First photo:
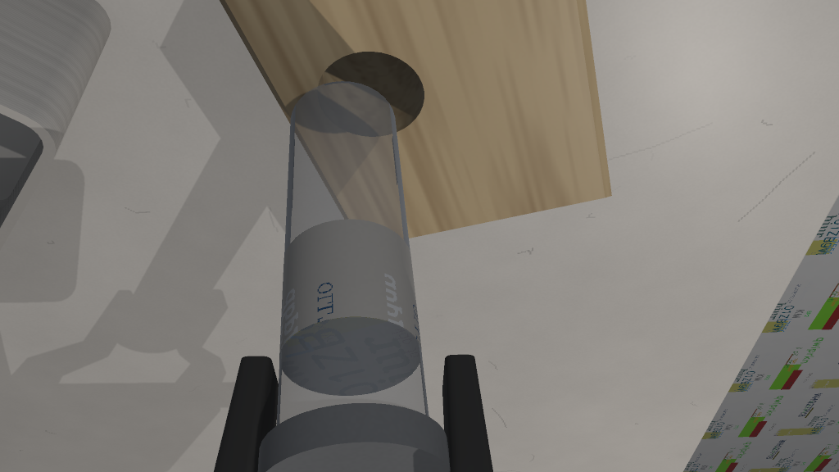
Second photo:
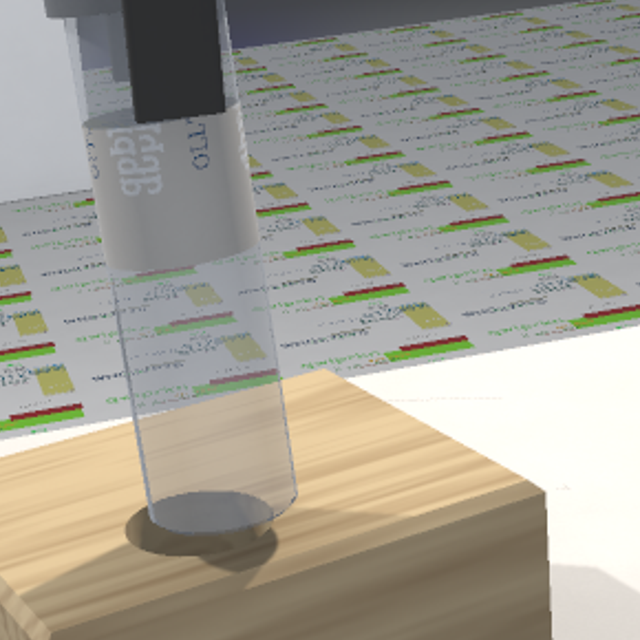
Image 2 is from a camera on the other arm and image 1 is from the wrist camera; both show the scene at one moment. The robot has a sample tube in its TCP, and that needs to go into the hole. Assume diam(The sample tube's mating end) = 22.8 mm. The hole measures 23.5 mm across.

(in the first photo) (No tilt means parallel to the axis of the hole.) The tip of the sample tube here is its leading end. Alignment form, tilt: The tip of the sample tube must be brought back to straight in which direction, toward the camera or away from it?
The tip must be brought back 2.7° toward the camera.
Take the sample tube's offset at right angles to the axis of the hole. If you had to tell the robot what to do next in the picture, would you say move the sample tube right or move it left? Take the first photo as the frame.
I'd say move it right.
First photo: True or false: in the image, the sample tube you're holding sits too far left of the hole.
True
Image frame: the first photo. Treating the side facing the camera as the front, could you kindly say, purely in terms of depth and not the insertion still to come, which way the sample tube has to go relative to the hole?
Toward the front
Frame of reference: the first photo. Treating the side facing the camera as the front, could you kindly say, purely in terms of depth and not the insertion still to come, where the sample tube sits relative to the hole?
Behind it
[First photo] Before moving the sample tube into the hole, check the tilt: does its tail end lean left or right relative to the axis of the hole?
right
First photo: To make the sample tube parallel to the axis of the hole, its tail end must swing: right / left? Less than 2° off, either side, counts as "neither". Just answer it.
left
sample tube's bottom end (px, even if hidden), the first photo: (343, 122)
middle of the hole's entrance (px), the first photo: (371, 96)
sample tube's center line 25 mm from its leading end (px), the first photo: (346, 202)
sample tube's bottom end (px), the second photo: (224, 508)
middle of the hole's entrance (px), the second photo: (199, 522)
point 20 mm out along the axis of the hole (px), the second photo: (185, 403)
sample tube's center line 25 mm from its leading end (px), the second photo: (199, 352)
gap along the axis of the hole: 4.4 mm
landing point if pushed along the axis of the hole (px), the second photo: (227, 535)
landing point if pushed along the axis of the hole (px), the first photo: (344, 109)
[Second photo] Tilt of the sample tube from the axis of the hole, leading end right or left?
right
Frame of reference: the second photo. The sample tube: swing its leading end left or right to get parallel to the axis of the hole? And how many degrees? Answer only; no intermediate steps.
left, 2.7°
